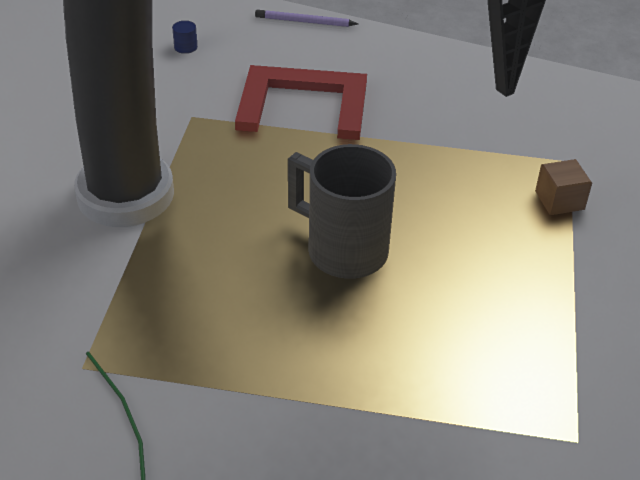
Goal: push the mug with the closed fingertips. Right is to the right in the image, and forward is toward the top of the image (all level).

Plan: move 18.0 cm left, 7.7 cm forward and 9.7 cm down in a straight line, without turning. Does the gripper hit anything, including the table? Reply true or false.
false
